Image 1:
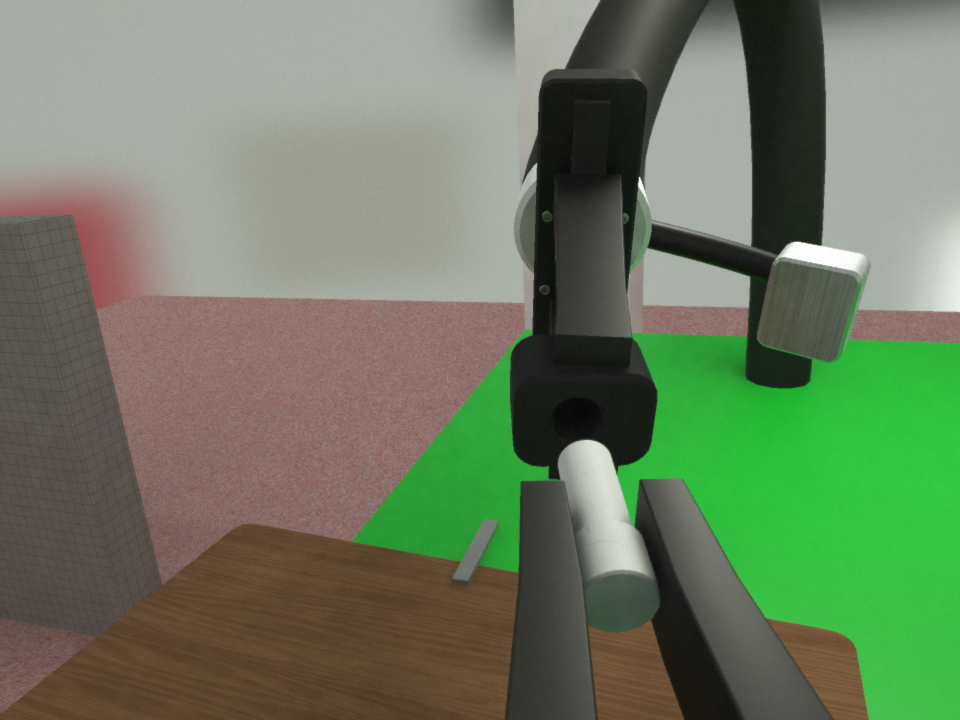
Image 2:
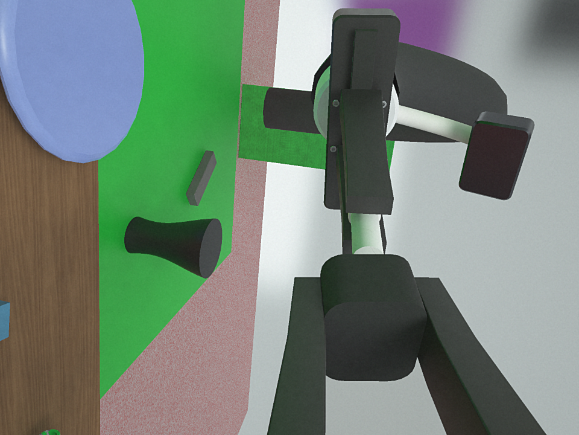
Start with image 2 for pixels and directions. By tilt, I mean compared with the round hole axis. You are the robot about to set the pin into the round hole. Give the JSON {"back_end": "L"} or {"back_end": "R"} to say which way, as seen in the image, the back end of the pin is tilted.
{"back_end": "R"}

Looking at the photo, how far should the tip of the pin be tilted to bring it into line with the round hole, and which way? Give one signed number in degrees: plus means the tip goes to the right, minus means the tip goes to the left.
5°

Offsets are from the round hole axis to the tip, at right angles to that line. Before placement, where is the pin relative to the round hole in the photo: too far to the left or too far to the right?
It's too far to the right.

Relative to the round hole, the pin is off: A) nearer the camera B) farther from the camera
B

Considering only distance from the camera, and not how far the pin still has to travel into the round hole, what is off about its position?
It is too far from the camera
